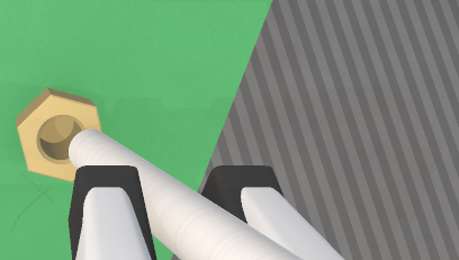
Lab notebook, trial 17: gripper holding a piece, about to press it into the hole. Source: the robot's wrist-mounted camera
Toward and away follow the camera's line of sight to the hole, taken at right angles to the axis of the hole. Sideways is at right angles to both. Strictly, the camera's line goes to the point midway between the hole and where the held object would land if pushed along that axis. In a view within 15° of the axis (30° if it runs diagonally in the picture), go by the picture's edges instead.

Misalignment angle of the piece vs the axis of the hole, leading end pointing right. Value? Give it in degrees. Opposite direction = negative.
-9
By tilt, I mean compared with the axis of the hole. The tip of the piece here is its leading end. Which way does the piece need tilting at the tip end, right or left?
Right
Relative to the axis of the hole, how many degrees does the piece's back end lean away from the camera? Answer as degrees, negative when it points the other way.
7
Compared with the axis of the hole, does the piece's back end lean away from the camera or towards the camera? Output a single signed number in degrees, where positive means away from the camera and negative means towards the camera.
7
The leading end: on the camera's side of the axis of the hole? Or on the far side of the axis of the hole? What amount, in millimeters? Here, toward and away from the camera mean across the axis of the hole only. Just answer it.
4.3 mm to the far side
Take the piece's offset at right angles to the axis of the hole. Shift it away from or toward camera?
Toward
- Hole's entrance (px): (62, 139)
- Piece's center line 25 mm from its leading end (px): (133, 183)
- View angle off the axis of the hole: 15 degrees
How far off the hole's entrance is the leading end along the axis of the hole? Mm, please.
Can't tell exactly when looking along the axis: about 2 to 17 mm. A look from the side would settle it.
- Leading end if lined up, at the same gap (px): (63, 143)
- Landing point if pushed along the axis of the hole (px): (86, 145)
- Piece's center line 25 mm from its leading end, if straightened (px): (109, 181)
